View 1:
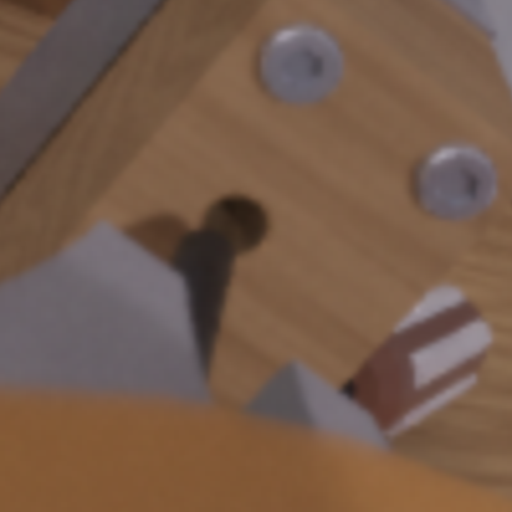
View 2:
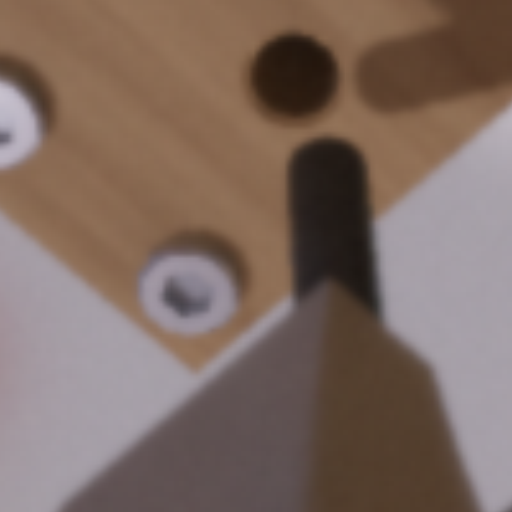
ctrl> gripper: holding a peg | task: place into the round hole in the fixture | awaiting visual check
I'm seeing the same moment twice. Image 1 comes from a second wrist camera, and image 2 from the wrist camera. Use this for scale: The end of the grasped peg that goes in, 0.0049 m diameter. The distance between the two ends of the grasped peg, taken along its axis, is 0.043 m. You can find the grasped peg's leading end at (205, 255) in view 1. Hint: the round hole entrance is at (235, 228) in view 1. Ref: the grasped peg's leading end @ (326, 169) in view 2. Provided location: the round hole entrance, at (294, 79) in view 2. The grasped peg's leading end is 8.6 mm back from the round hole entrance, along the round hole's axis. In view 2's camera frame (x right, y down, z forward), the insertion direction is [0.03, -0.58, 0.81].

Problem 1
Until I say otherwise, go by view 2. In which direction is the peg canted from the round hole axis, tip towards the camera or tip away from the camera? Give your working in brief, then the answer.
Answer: If it were straight, the peg would be seen about 27° from end-on
It's seen about 32° from end-on
Its rear end leans 32 - 27 = 5° away from the camera, so its tip points towards the camera
=> towards
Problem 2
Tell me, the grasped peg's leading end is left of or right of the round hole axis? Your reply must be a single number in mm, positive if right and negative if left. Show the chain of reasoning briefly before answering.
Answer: Tip at (326, 169), round hole at (294, 79)
Gap along the axis ≈ 8.6 mm
Pushed straight in, it lands at (332, 108)
Its miss has a component of 41.1 px right
Scale that way ≈ 15.83 px/mm
Offset = 41.1 / 15.83 = 2.6 mm
=> +2.6
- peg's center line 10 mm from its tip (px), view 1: (192, 301)
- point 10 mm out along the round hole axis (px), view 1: (237, 280)
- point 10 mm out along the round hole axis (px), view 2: (284, 150)
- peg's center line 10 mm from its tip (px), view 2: (334, 266)
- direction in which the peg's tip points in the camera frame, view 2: [-0.06, -0.66, 0.75]
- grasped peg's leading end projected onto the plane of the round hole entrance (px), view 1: (204, 211)
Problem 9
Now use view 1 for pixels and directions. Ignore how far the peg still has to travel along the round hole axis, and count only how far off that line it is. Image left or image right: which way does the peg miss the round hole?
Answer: Image left
